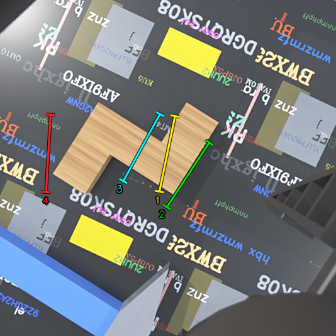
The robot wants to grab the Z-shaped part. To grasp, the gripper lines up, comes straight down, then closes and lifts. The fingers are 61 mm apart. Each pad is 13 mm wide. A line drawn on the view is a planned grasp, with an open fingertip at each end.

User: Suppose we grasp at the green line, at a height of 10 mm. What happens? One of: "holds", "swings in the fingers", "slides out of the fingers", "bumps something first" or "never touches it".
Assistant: bumps something first
